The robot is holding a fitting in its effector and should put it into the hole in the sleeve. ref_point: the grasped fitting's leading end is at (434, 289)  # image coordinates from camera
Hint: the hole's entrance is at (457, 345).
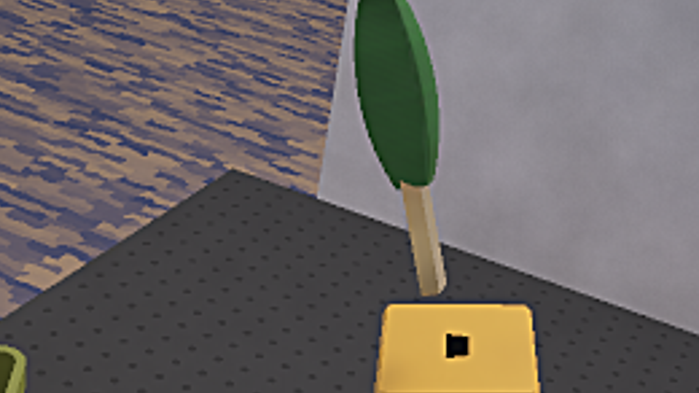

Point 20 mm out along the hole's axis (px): (458, 151)
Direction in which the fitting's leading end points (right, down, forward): [0.18, 0.95, 0.26]
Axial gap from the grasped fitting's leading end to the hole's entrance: 6 mm
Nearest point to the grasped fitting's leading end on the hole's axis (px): (457, 292)
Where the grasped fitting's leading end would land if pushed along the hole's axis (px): (435, 343)
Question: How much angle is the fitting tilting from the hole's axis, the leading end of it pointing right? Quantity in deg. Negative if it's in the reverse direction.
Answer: +10.1
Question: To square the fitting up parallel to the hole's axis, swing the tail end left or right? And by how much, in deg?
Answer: 10.1° right
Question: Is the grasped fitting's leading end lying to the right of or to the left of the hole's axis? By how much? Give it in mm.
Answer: 2 mm left
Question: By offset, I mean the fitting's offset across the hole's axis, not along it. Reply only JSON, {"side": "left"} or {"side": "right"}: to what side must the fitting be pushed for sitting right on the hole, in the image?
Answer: {"side": "right"}
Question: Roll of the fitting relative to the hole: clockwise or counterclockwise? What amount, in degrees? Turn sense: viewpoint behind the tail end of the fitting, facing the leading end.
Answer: Hard to tell from this view: somewhere between 21.0° clockwise and 9.0° counterclockwise. I'd look again from closer, or from another side.
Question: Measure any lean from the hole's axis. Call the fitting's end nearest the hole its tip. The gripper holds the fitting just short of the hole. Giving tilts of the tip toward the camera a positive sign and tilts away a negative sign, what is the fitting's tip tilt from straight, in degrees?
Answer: +12.8°
